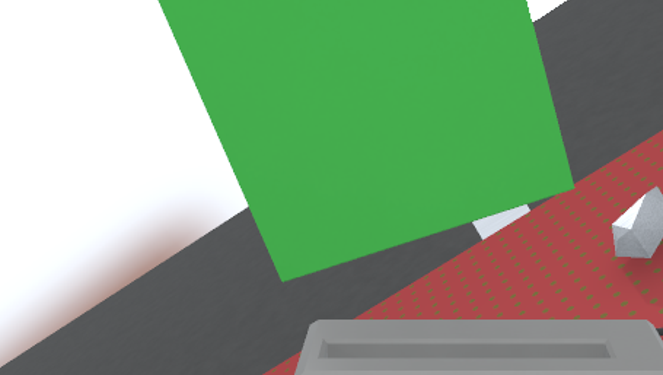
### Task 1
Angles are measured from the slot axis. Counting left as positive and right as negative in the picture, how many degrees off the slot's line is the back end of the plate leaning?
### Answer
18°
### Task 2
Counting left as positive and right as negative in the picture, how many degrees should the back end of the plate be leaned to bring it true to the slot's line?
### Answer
-18°
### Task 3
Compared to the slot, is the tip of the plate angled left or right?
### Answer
Right.
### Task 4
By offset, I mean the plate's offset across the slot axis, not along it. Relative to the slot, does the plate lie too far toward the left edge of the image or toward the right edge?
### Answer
It lies too far toward the left edge.
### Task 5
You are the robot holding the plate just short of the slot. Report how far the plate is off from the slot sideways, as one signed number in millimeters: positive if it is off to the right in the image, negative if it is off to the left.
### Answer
-7.2 mm
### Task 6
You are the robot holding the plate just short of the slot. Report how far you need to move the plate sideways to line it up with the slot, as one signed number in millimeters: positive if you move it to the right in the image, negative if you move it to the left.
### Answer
+7.2 mm
